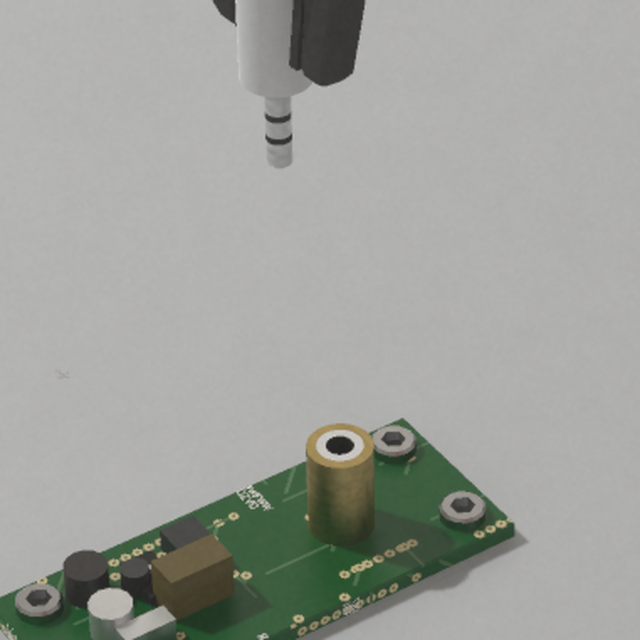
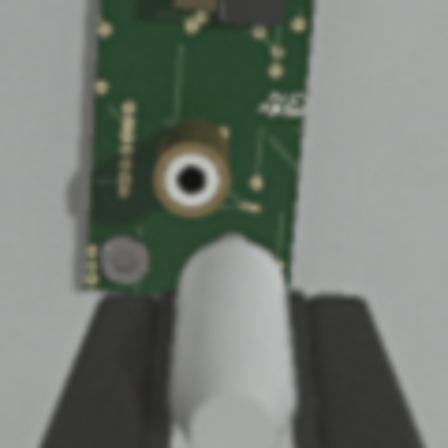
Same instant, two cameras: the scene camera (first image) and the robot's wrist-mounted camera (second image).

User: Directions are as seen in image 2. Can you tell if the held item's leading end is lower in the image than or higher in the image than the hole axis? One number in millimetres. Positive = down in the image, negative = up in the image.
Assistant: -5.1
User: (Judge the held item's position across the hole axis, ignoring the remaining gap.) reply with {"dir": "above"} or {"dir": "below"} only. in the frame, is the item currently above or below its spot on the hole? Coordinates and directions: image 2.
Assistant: {"dir": "above"}
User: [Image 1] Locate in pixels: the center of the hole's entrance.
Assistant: (339, 445)
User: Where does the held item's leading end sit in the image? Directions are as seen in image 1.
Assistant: (279, 163)
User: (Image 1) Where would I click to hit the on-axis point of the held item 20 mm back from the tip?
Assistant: (275, 37)
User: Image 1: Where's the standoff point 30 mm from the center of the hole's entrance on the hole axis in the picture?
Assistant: (336, 279)
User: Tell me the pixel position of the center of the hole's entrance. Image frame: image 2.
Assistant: (191, 180)
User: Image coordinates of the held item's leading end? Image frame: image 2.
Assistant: (232, 249)
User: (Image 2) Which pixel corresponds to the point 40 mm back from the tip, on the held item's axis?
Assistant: (232, 390)
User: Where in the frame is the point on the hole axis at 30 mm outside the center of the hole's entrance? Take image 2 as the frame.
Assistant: (185, 245)
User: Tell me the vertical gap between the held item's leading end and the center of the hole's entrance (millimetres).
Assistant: 48.7 mm
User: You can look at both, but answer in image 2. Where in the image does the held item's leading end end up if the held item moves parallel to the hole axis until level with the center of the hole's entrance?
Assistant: (232, 141)
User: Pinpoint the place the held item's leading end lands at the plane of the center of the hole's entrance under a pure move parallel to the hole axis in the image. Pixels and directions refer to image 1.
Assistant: (289, 441)
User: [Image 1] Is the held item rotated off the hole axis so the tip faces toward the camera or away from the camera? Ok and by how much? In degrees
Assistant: 0°
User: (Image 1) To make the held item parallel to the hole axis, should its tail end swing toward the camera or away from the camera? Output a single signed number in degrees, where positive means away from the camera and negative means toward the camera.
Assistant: 0
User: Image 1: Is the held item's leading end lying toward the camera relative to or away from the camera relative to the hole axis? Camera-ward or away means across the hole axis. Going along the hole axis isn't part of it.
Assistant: Away
